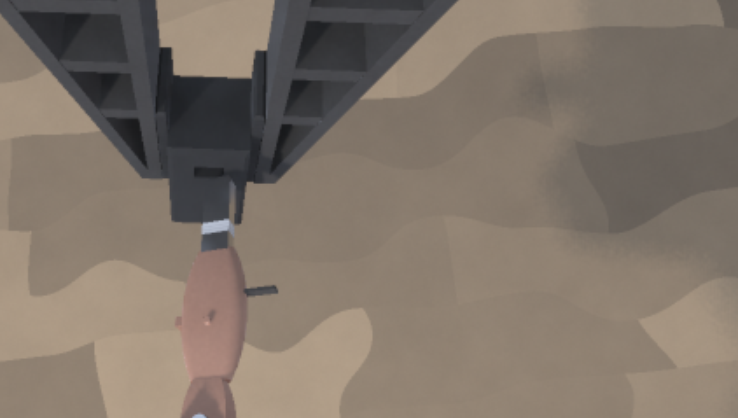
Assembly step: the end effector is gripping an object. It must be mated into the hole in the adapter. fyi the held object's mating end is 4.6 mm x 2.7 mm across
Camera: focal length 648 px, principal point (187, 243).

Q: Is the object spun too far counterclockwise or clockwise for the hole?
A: Counterclockwise
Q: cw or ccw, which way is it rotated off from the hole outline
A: ccw
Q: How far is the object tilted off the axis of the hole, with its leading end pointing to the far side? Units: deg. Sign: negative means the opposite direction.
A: +0.7
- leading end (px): (220, 180)
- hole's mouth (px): (208, 172)
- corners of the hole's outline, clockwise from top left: (194, 166), (223, 168), (223, 178), (194, 177)
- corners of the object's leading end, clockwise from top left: (208, 178), (228, 174), (232, 181), (212, 185)
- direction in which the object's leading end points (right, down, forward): [0.07, -0.87, 0.49]
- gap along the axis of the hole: 2 mm
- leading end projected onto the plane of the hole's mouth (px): (220, 172)
